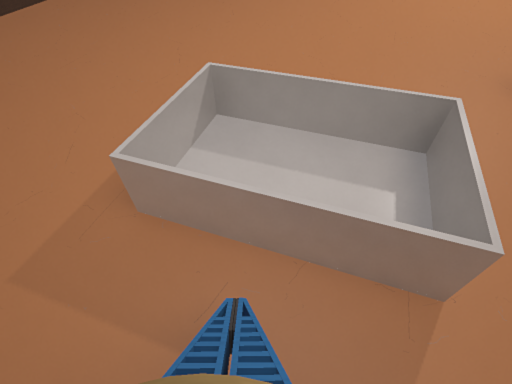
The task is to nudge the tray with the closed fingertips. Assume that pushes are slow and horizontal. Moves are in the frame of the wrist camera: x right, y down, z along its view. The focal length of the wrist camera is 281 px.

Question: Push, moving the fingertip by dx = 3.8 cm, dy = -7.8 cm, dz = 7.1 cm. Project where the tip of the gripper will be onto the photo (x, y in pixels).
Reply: (297, 155)

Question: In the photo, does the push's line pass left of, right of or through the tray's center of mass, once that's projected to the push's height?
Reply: Through it

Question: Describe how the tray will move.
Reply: It slides along with almost no turn.

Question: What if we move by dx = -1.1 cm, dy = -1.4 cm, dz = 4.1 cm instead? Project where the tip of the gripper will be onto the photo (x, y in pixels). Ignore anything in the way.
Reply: (222, 257)

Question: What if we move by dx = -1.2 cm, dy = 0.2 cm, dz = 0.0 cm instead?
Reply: (209, 313)

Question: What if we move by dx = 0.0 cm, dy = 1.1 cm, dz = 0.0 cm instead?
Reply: (236, 334)

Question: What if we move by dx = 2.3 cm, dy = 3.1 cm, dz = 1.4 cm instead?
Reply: (283, 359)

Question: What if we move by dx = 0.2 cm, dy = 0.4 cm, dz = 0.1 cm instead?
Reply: (240, 315)

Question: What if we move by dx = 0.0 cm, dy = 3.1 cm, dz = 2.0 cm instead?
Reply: (239, 351)
